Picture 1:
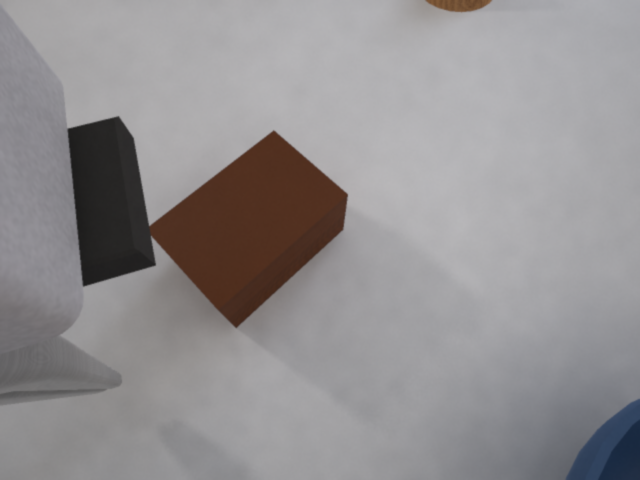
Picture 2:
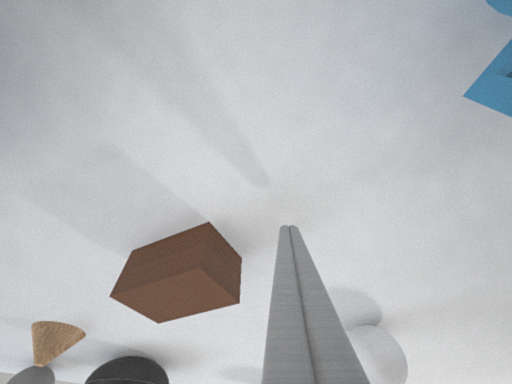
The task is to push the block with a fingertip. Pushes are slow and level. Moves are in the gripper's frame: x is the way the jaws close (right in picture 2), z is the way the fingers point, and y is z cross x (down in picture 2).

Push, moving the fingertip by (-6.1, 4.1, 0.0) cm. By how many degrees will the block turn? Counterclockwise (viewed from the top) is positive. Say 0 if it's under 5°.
0
